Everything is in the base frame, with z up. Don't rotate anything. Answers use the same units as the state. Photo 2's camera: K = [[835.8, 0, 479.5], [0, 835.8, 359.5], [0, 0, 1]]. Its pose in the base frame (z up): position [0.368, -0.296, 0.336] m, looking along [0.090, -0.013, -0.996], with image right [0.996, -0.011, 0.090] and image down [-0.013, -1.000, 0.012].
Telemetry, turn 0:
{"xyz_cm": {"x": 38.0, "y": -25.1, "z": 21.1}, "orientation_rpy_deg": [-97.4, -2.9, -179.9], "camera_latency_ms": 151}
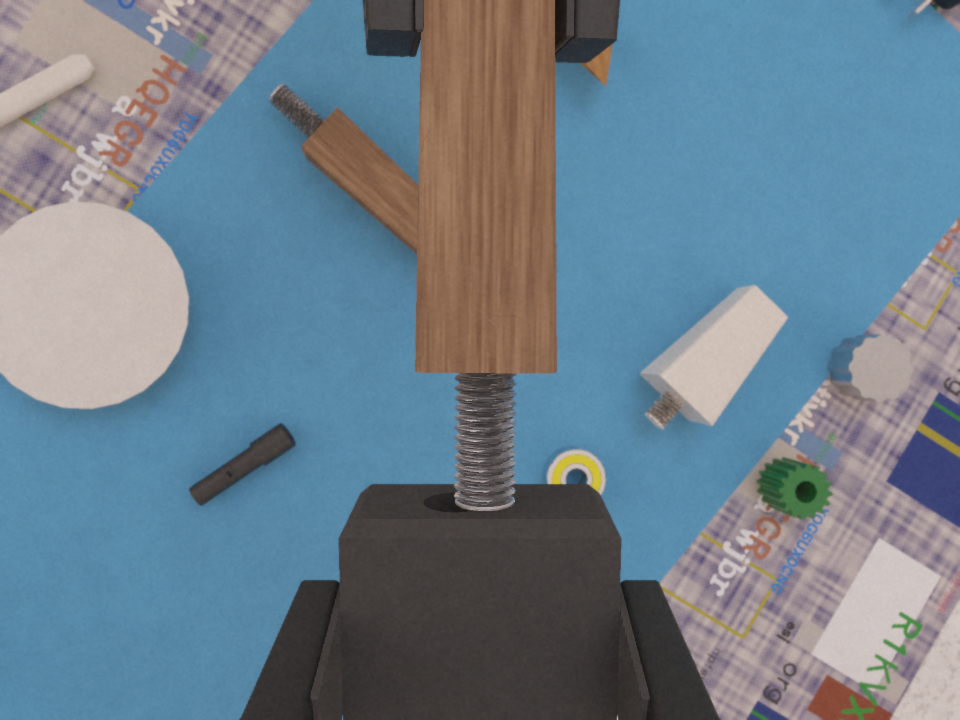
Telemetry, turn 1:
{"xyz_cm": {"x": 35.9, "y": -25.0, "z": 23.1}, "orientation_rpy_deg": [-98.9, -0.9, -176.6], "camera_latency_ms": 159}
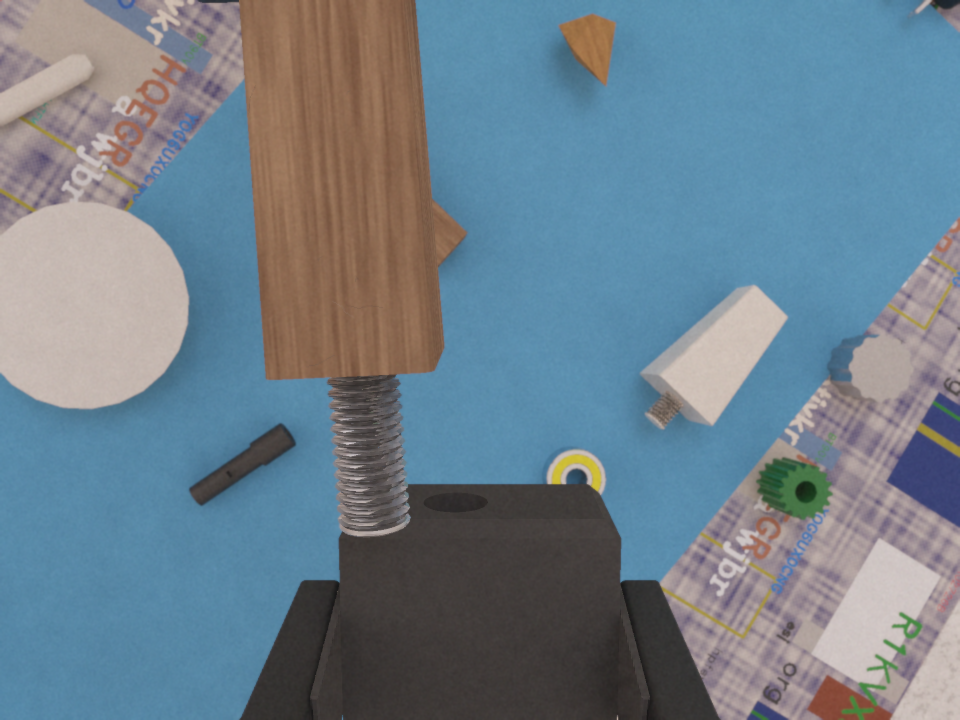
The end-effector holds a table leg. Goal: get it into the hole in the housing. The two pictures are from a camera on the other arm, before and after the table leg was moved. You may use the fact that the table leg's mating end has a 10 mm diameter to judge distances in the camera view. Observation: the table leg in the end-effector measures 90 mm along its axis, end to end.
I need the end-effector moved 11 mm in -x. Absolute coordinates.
{"x": 34.8, "y": -25.0, "z": 23.1}
